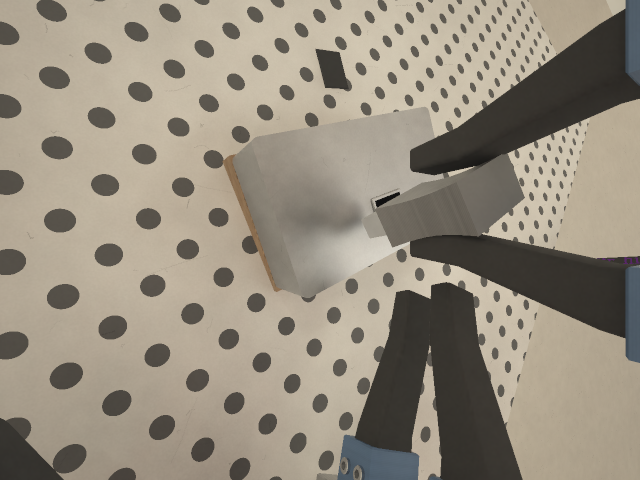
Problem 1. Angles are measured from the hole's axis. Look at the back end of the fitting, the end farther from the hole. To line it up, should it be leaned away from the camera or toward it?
Away

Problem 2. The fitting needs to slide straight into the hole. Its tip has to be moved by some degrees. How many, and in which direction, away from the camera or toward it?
2.9 degrees, toward the camera.

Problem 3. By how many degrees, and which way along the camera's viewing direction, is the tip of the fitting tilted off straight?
2.9° away from the camera

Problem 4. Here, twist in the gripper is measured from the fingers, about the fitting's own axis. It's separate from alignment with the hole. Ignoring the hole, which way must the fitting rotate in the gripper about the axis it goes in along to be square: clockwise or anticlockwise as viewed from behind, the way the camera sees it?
clockwise

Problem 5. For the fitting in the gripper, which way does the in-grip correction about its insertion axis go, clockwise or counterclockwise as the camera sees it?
clockwise

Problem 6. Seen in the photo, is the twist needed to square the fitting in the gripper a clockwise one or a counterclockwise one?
It's a clockwise twist.

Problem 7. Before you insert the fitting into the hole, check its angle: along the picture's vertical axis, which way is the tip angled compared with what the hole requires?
Down

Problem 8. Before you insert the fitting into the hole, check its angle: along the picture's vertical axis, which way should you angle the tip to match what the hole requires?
Up

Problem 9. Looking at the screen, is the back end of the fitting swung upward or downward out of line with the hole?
upward

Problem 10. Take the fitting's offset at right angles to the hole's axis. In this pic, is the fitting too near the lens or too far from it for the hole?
Too near

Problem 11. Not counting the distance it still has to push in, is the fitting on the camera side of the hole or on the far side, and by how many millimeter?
On the camera side, 15.8 mm.

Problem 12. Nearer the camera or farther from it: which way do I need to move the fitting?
Farther from it.

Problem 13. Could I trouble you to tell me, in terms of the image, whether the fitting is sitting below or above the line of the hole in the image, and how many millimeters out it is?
Below, 6.5 mm

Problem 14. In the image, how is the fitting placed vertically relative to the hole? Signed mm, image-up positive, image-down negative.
-6.5 mm

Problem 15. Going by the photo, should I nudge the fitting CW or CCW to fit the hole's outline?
Nudge it 5.7° CW.

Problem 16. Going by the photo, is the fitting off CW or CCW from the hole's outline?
It's off 5.7° CCW.

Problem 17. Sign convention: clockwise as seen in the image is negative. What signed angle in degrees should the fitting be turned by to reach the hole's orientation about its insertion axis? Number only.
-5.7
